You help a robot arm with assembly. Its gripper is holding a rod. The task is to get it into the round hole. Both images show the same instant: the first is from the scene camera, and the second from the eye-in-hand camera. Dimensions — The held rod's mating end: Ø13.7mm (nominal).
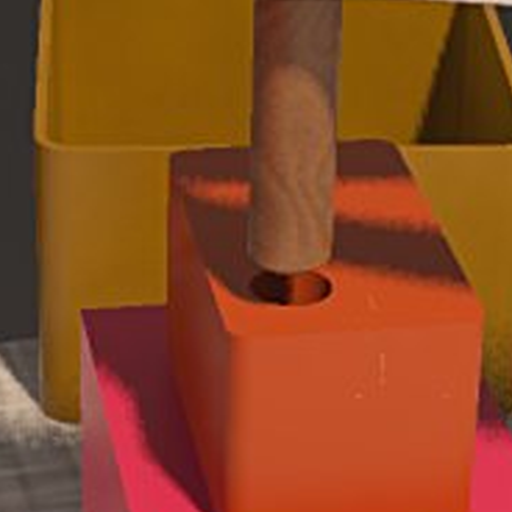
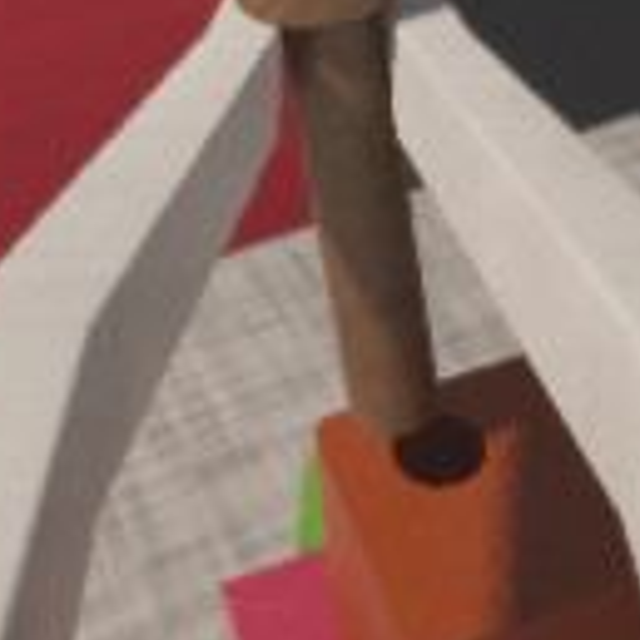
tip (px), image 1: x=289, y=257
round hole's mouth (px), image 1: x=291, y=286
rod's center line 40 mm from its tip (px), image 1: x=297, y=36
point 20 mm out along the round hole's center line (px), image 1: x=294, y=178
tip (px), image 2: x=395, y=407
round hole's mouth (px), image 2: x=439, y=449
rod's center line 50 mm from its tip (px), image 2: x=345, y=108
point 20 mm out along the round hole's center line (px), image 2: x=430, y=336
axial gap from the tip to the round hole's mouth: 8 mm
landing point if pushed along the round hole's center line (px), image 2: x=399, y=454
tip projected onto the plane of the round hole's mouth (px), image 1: x=288, y=303
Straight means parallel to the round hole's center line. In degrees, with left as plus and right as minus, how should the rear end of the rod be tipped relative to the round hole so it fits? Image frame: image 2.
-4°
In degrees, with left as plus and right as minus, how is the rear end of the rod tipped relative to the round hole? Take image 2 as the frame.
+4°
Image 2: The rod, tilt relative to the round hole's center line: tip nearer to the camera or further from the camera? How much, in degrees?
further, 1 degree
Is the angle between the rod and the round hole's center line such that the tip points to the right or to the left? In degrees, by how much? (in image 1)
0 degrees
